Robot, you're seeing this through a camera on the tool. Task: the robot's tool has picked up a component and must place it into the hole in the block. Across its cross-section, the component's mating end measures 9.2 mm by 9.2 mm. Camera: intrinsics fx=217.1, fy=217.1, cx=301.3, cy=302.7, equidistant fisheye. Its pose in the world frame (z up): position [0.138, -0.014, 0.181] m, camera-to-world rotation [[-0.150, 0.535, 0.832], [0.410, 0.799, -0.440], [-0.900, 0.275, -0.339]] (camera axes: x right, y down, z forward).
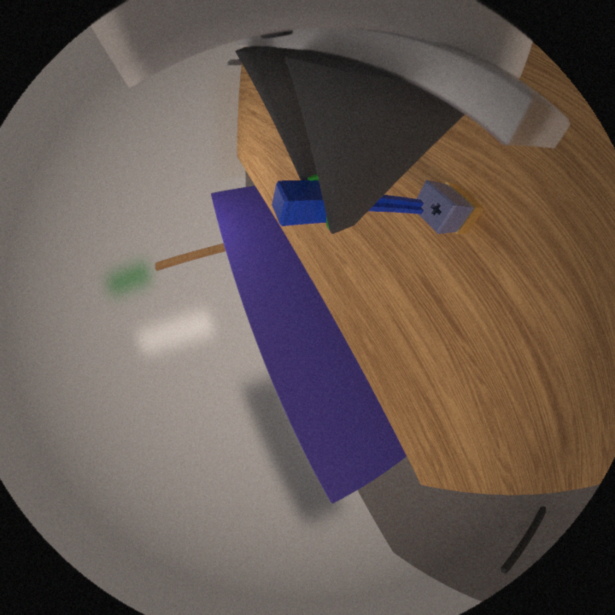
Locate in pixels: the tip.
(418, 206)
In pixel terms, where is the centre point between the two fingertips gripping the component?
(330, 211)
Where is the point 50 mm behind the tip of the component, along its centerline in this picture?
(352, 201)
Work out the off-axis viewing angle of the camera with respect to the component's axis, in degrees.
36°
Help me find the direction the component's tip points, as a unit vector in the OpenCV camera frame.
[0.91, -0.22, 0.35]
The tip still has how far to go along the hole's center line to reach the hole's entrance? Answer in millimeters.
29.3 mm
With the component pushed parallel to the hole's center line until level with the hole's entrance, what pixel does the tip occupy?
(442, 207)
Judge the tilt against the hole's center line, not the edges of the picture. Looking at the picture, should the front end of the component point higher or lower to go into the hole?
higher
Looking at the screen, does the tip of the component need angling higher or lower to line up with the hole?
Higher
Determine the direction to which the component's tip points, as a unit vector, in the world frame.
[0.04, 0.04, -1.00]
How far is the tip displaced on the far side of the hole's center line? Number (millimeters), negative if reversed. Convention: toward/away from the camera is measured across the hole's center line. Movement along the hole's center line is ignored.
-5.3
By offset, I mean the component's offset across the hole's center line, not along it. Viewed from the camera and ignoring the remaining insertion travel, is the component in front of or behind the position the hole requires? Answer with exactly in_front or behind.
in_front
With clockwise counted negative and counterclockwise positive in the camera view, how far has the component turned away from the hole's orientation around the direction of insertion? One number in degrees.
-9°
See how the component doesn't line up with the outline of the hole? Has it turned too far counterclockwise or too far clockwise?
clockwise
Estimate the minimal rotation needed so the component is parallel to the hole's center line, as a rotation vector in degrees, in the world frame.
[-2, 2, 0]
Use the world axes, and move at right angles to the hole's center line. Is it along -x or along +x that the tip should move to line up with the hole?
+x
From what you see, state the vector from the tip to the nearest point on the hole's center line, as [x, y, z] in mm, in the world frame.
[4.1, -3.6, 0.0]
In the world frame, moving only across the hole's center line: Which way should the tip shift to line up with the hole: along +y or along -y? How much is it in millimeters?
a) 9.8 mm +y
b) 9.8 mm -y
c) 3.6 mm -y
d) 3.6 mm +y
c
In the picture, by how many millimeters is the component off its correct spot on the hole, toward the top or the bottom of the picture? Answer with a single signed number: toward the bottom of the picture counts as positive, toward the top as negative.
-1.1 mm
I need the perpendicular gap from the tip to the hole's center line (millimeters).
5.5 mm
